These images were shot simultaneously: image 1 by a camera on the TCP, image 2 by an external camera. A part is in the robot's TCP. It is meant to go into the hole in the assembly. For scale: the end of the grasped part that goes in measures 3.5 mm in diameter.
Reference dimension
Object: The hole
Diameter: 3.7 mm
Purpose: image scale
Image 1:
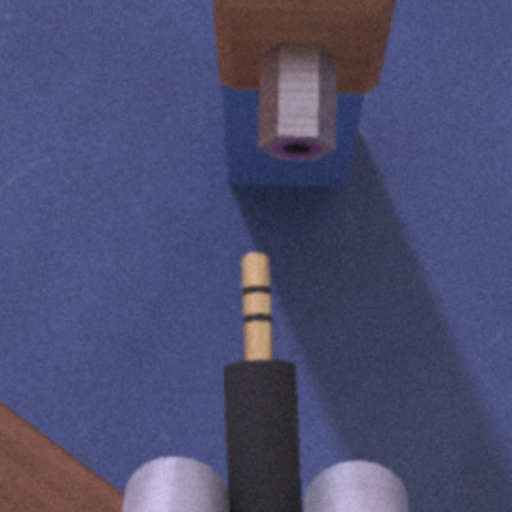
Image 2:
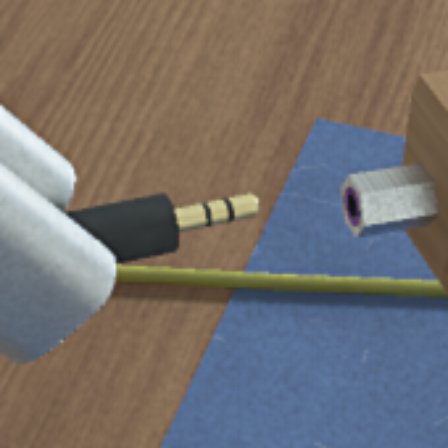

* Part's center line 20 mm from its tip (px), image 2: x=130, y=230
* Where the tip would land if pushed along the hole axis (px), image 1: x=257, y=149
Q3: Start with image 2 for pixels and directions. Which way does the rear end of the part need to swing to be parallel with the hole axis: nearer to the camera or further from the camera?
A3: Further
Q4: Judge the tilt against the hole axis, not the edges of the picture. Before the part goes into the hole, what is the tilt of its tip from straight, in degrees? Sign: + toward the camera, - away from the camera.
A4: -3°
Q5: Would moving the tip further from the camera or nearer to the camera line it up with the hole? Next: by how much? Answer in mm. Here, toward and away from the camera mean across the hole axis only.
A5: Nearer, 4 mm
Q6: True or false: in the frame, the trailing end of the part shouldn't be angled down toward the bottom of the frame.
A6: True
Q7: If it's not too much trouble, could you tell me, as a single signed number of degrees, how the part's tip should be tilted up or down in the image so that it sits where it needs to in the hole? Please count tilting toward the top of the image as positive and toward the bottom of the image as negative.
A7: -2°
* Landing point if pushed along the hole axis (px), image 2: x=339, y=191
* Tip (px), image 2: x=255, y=204
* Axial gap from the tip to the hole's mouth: 13 mm
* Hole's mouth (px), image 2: x=352, y=206
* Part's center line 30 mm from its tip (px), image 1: x=264, y=496
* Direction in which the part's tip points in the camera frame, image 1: [-0.04, -1.00, 0.08]
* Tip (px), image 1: x=255, y=255
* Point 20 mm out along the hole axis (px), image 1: x=293, y=307
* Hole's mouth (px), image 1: x=296, y=148
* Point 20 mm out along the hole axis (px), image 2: x=225, y=227
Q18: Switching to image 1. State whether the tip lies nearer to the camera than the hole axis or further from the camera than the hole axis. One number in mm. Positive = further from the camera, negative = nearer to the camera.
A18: 1
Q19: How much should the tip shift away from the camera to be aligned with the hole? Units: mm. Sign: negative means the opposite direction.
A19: -1
